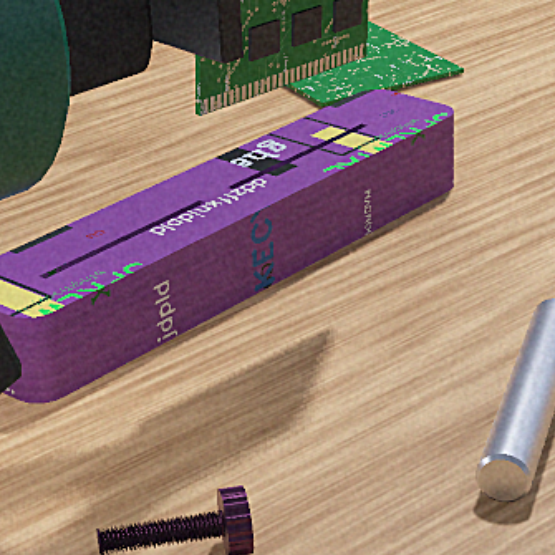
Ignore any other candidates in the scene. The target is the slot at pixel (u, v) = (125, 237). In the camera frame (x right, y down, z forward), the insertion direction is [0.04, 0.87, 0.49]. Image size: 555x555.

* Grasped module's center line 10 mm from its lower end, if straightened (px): (282, 45)
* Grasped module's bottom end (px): (284, 84)
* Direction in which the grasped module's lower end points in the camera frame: [-0.03, 0.84, 0.54]
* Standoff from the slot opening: 38 mm
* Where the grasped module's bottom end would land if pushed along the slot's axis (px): (291, 226)
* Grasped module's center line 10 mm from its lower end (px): (284, 46)
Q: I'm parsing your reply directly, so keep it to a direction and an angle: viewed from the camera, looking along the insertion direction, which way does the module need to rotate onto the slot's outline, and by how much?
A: counterclockwise 5°
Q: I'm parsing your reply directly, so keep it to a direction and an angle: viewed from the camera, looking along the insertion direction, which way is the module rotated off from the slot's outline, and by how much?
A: clockwise 5°
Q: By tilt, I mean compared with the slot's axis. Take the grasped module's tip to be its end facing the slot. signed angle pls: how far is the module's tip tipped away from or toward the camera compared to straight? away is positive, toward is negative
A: +3°
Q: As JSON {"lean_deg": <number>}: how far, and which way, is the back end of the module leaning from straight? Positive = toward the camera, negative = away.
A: {"lean_deg": 3}
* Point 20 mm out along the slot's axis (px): (118, 164)
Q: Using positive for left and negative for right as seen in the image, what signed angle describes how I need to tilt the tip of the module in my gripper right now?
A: -3°
